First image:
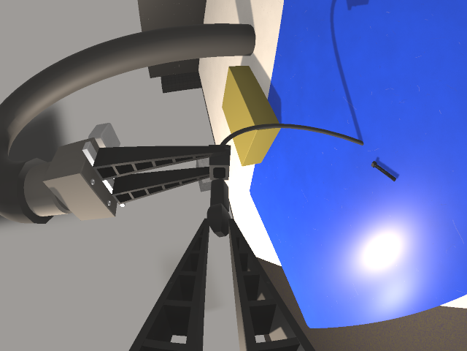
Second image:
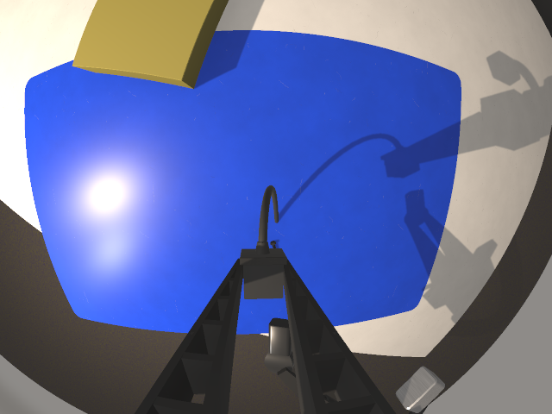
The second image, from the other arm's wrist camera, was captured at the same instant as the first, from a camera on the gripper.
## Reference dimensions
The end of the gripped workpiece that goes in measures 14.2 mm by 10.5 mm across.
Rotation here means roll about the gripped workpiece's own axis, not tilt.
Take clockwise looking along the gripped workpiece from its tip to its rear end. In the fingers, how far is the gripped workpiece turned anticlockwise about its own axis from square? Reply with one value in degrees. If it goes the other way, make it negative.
-23.3

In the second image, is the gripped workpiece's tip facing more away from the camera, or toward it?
toward

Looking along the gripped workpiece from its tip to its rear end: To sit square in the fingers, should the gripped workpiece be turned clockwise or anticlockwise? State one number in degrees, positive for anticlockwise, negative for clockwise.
23.3
